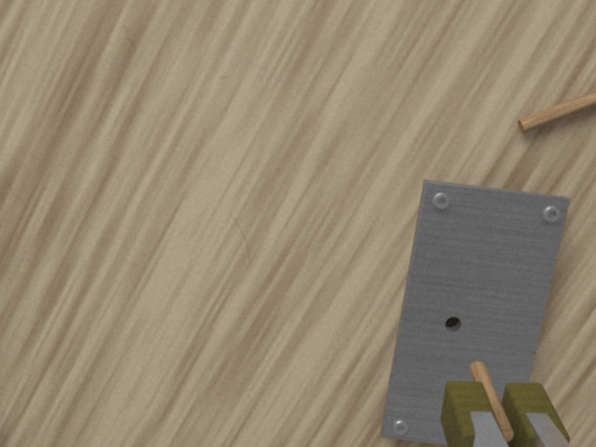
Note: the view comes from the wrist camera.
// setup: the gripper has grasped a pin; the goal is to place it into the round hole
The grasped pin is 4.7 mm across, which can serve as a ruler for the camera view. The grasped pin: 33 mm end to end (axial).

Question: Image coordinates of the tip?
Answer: (477, 368)
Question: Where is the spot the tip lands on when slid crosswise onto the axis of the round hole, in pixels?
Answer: (475, 359)
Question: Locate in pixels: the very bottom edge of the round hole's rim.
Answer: (452, 331)
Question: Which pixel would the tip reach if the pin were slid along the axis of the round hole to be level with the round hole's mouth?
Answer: (455, 332)
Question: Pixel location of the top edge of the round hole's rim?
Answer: (453, 316)
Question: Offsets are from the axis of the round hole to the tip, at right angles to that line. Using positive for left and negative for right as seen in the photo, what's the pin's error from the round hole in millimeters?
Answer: -0.9 mm
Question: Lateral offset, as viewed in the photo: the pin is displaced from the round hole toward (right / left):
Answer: Right
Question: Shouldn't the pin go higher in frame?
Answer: Yes
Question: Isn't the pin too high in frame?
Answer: No
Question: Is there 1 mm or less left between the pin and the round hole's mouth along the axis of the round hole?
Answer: No
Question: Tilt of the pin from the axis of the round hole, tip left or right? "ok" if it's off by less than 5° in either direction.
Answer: Right
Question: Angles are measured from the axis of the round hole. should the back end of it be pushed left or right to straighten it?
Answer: right
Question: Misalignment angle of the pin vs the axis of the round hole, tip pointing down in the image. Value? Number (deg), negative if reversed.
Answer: 0
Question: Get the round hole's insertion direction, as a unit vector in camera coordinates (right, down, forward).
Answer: [0.02, -0.21, 0.98]
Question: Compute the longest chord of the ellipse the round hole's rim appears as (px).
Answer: 16 px
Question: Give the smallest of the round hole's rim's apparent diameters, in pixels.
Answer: 15 px
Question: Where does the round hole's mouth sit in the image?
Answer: (453, 324)
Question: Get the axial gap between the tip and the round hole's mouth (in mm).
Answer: 24.7 mm
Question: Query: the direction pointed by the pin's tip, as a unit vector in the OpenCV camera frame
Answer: [0.13, -0.20, 0.97]
